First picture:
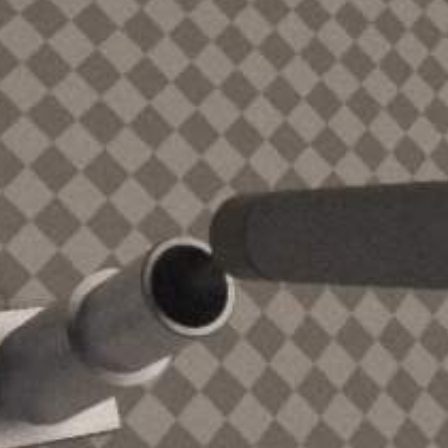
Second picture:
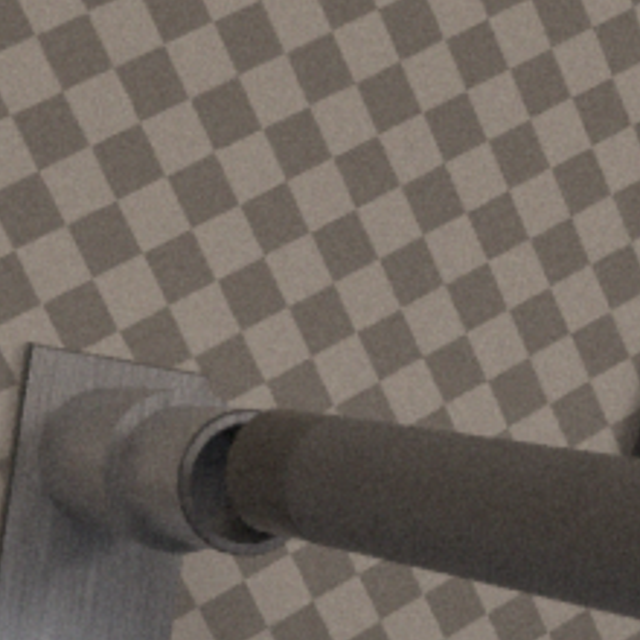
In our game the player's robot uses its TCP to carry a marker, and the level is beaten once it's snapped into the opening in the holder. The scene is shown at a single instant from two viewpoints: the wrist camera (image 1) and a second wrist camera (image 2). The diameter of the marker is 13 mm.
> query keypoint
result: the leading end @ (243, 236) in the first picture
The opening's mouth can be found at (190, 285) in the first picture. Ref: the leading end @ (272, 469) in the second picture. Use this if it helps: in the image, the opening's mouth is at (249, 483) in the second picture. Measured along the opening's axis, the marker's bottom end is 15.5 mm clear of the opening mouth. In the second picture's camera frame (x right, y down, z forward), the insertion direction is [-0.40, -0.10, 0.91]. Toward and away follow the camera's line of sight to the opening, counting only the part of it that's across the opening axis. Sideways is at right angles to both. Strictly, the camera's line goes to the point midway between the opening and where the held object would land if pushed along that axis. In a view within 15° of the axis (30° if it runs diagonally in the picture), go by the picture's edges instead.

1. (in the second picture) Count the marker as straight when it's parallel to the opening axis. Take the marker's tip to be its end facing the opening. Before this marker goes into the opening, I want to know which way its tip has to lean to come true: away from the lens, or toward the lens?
Away from the lens
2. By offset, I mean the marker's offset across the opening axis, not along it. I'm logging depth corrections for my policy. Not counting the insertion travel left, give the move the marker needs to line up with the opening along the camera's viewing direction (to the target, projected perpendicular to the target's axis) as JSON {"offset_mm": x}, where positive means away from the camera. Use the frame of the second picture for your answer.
{"offset_mm": 3.0}
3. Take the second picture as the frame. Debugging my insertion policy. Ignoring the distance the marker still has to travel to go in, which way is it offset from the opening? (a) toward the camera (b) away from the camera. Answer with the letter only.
a
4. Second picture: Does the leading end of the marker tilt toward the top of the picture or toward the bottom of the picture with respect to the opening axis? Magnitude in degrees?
Up, 1°
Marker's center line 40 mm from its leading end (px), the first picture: (410, 235)
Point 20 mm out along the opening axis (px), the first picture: (252, 248)
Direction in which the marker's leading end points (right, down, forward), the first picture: [-0.53, 0.03, 0.85]
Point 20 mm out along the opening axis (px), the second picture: (311, 493)
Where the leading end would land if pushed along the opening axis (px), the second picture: (226, 462)
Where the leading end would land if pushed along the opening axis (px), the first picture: (196, 266)
